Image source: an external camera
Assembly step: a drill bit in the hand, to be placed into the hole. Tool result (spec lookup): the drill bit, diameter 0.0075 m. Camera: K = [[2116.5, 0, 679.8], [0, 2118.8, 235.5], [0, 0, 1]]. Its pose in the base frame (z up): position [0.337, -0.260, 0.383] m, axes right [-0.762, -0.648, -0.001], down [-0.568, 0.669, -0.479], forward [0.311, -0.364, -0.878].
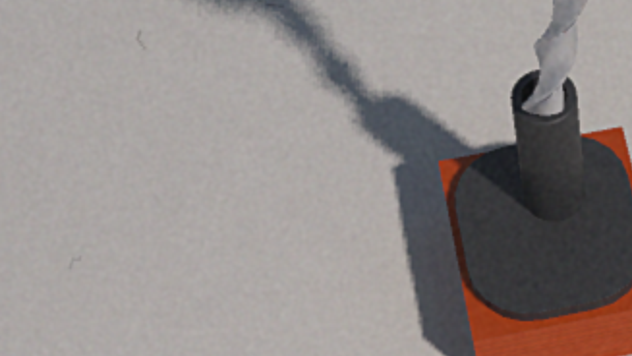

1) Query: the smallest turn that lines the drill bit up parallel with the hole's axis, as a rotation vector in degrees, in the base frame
[-9, 6, 0]
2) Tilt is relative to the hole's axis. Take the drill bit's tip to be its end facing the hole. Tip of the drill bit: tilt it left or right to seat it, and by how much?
Right by 10°
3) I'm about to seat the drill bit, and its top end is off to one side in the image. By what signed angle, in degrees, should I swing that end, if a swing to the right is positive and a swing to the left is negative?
-10°
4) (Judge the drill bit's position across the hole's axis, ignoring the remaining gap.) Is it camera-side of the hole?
Yes.
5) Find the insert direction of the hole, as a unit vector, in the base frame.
[0.00, 0.00, -1.00]
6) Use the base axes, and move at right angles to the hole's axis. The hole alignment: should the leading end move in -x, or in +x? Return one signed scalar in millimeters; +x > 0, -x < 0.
2.6
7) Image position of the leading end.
(542, 107)
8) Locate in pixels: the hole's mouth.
(543, 95)
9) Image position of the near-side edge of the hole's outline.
(545, 114)
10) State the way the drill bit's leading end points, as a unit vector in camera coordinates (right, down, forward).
[-0.18, 0.51, 0.84]
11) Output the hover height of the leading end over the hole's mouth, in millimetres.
2.2 mm
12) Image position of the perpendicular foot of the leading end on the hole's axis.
(543, 88)
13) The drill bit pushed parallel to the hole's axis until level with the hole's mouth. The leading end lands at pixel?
(543, 113)
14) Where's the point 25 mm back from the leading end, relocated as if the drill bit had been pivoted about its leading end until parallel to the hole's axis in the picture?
(534, 28)
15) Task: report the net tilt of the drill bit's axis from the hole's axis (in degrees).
10°
